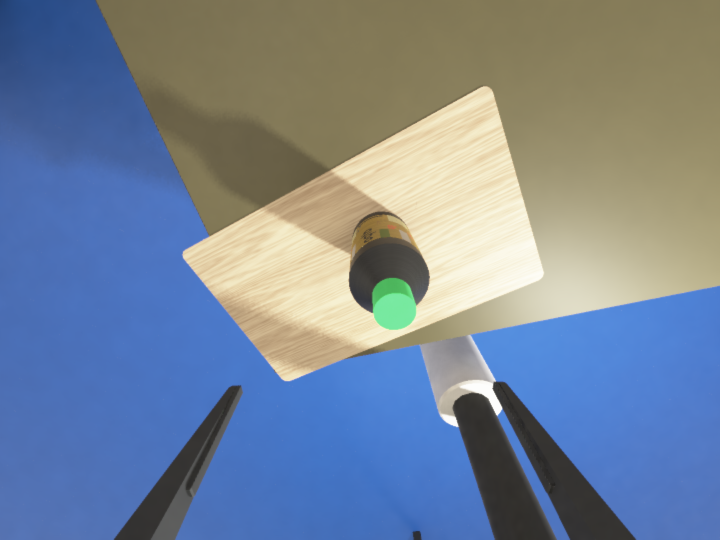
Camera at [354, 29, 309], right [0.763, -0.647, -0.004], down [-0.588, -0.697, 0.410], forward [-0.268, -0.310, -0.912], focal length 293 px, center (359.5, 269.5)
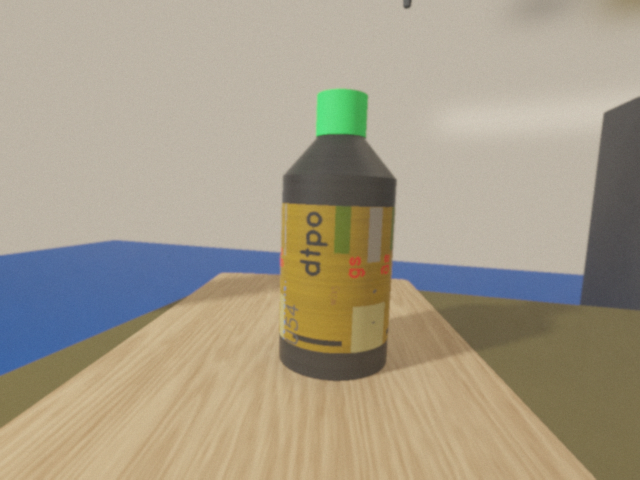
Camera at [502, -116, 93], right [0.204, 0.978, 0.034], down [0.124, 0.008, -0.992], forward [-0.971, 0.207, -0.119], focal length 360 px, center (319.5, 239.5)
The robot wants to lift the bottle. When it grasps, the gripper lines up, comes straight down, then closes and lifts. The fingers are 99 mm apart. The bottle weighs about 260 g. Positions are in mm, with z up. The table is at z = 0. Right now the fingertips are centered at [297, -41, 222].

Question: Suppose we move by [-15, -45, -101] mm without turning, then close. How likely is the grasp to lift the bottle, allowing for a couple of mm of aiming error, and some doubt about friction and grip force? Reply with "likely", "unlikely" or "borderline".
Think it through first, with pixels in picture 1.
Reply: Open fingertips: [323, 329] and [451, 327]
Their height above the table: 121 mm
Way in: clear.
Between the pads: nothing. They close 13 mm to the side of it.
Answer: unlikely

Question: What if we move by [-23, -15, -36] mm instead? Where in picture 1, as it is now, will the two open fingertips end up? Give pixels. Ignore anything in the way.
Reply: [261, 373] and [442, 370]
